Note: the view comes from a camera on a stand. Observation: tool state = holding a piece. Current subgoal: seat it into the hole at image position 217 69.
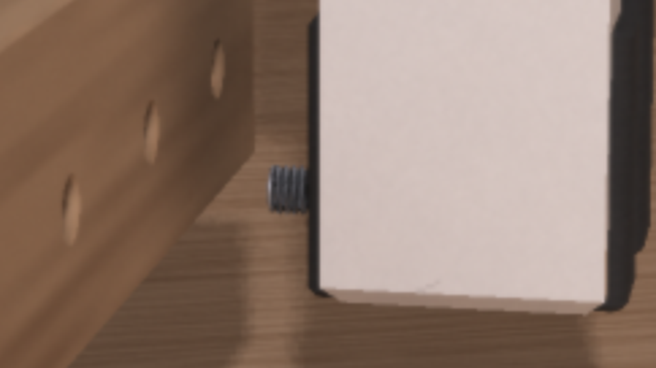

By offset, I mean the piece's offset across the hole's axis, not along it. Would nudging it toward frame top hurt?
No
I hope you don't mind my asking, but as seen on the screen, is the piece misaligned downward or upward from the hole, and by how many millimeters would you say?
Downward, 9 mm
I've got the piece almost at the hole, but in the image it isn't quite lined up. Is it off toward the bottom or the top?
bottom
